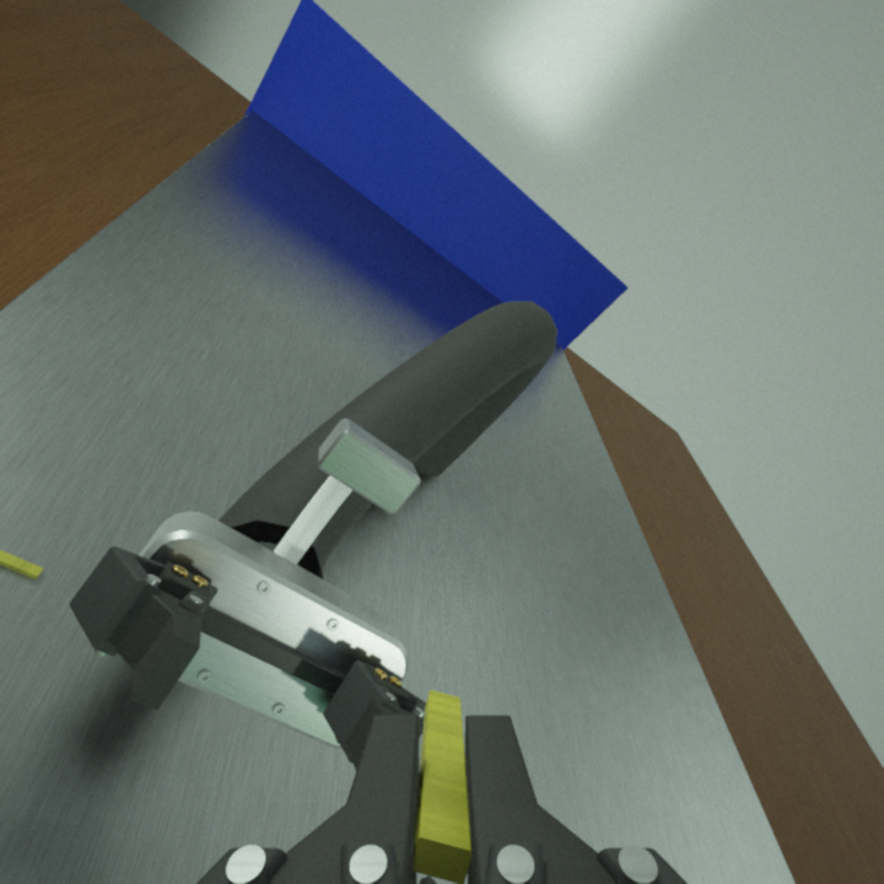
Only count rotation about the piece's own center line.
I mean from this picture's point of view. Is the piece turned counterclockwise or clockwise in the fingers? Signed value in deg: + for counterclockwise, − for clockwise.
-14
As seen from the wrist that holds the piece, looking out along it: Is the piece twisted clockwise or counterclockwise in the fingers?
clockwise
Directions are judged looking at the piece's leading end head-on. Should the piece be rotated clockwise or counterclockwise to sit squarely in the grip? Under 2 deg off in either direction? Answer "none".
clockwise
